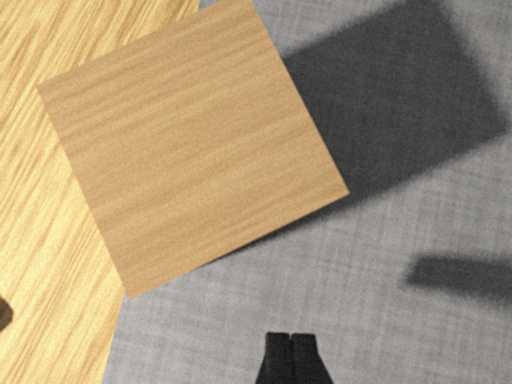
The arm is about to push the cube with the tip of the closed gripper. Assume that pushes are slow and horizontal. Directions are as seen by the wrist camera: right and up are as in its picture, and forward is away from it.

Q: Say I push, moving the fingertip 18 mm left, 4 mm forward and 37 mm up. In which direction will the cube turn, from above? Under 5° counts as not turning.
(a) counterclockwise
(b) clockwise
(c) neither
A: c

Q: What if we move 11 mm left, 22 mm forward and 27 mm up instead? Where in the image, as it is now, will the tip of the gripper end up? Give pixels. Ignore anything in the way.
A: [252, 243]

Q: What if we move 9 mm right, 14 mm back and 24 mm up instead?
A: [329, 272]
